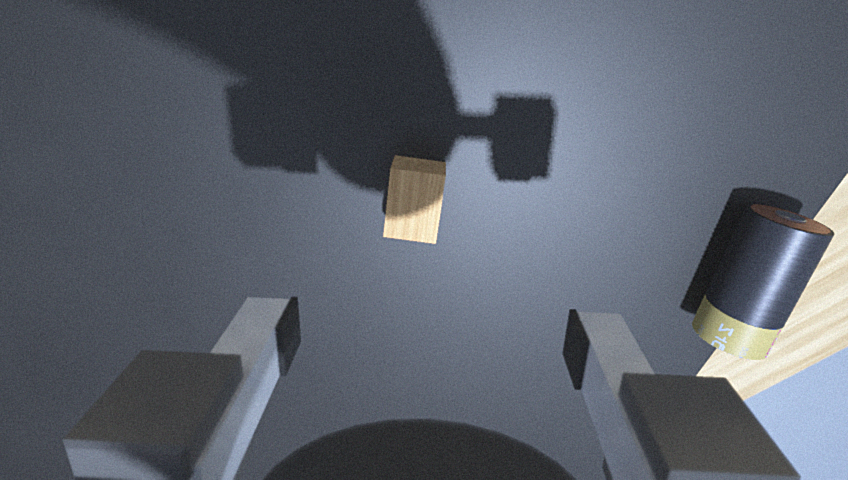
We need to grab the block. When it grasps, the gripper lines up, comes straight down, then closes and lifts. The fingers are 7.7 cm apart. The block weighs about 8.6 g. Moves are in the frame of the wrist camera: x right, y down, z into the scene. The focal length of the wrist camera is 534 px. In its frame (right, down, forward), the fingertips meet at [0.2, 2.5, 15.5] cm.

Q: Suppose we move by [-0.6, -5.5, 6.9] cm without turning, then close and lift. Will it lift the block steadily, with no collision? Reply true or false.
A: true

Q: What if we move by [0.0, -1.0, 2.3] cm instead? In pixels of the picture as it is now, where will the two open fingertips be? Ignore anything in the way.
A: [315, 278] and [547, 288]

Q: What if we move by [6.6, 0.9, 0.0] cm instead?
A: [527, 349] and [795, 361]
